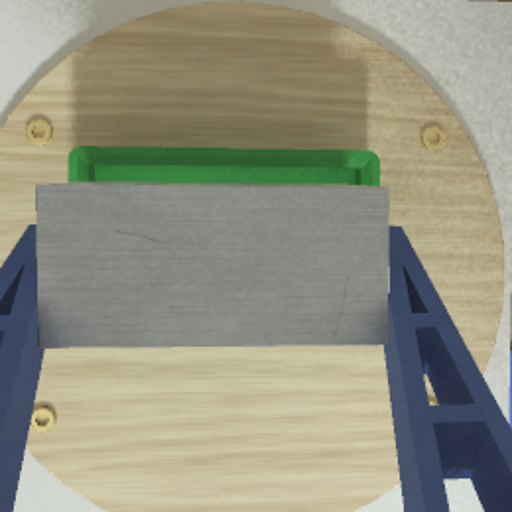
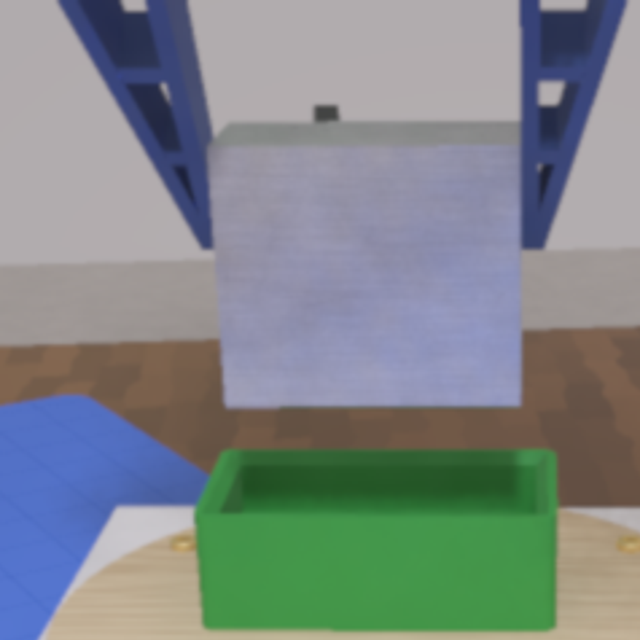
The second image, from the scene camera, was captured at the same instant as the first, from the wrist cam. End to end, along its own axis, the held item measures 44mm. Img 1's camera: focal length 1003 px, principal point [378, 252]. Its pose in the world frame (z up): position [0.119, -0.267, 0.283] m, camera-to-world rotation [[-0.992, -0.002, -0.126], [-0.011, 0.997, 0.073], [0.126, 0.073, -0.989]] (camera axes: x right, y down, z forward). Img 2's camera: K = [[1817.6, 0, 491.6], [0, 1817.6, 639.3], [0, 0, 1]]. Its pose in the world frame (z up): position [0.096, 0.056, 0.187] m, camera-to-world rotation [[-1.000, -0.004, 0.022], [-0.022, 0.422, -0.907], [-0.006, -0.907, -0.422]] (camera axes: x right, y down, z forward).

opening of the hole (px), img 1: [227, 236]
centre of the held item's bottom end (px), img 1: [224, 245]
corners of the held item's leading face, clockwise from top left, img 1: [86, 181], [358, 184], [357, 306], [87, 307]
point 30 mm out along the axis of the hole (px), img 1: [223, 246]
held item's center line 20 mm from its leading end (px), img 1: [221, 253]
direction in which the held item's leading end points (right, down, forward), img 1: [-0.12, -0.08, 0.99]
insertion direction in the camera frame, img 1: [-0.13, -0.07, 0.99]
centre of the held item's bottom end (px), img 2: [378, 386]
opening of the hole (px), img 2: [381, 481]
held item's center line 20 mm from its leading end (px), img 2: [374, 274]
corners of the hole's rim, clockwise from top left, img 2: [239, 455], [536, 455], [536, 510], [215, 509]
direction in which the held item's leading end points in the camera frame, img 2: [0.01, 0.91, 0.43]
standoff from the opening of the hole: 18.1 mm
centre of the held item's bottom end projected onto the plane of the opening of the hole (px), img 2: [381, 483]
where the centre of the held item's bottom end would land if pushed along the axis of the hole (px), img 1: [226, 239]
